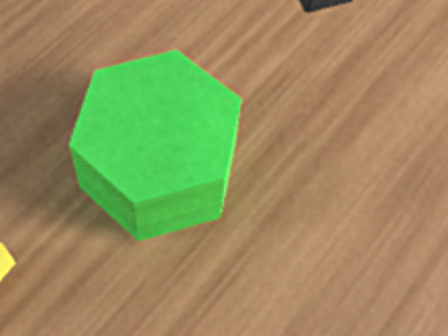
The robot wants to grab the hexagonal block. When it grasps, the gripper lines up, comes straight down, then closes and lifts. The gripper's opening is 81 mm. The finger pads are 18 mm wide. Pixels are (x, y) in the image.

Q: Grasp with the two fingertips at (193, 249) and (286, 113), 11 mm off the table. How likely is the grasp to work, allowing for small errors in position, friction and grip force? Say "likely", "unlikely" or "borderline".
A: unlikely
